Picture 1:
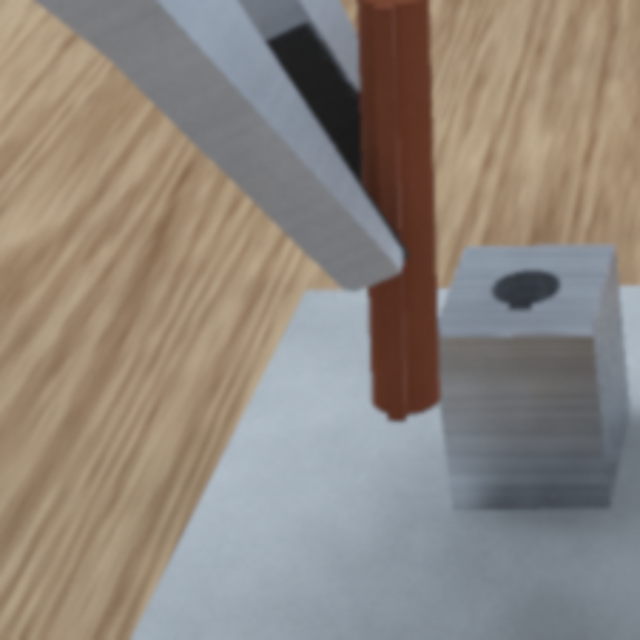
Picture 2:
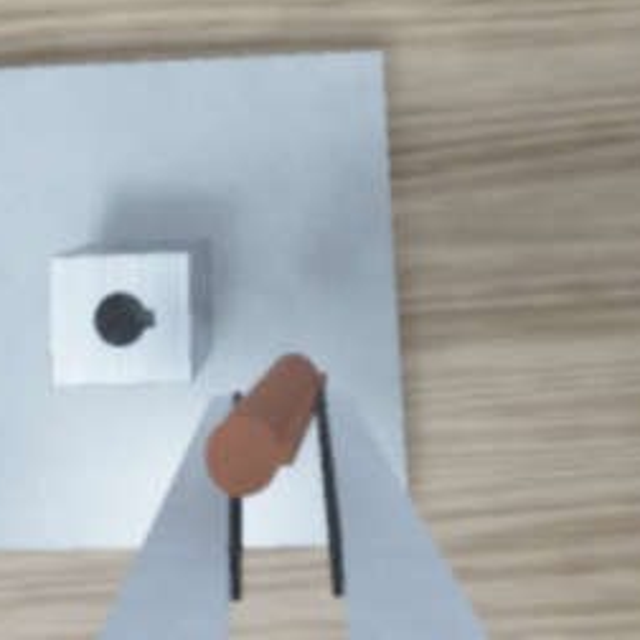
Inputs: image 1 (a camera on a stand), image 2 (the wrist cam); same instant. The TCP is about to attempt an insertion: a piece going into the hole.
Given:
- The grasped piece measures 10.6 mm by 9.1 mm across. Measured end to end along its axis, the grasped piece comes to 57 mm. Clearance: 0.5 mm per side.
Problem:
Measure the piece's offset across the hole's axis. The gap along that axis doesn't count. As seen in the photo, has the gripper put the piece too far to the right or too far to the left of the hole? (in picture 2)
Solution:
It has put it too far to the right.

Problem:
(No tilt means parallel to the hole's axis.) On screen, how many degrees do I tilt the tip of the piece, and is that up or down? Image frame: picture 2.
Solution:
4°, up

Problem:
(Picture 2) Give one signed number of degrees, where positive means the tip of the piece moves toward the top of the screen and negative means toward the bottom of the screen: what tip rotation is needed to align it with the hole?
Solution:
4

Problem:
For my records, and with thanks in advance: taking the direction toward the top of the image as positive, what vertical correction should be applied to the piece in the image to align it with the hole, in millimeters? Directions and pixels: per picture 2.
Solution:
+10 mm

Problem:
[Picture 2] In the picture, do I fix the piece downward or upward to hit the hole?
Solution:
Fix it upward in the picture.

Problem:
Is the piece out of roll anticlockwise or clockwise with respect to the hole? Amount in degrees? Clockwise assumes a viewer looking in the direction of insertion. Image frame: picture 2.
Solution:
0 deg

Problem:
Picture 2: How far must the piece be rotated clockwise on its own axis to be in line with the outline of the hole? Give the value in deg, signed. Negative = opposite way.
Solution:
0
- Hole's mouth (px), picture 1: (526, 287)
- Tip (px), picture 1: (406, 398)
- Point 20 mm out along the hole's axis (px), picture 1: (513, 164)
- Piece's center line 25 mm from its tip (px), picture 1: (400, 227)
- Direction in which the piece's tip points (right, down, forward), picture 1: [-0.01, 0.95, 0.31]
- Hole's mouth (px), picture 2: (120, 319)
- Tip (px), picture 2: (293, 379)
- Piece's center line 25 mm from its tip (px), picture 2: (276, 405)
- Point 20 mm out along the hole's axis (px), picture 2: (91, 340)
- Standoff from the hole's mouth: 1 mm
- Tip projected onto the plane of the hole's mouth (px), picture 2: (294, 378)
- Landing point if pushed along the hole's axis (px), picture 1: (407, 406)

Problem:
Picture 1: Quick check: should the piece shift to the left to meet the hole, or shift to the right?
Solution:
It should shift to the right.
